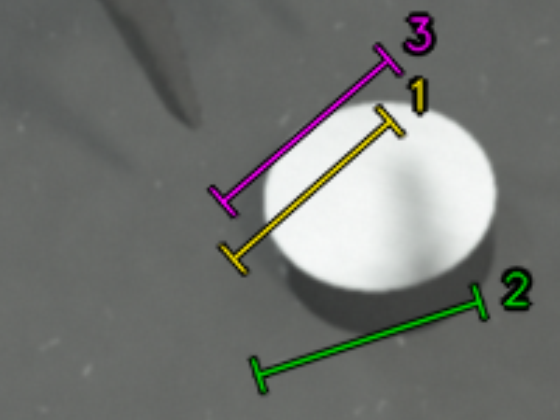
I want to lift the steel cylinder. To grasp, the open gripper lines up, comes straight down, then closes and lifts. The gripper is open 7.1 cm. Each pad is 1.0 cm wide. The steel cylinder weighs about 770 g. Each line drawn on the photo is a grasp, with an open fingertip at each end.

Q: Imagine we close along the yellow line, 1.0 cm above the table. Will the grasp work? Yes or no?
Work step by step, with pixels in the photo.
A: Open fingertips: (233, 259) and (390, 121)
Way in: clear.
The fingers overlap it by 1.7 cm from their tips.
They meet a corner or a slope.
That's too steep for friction to hold.
Answer: No
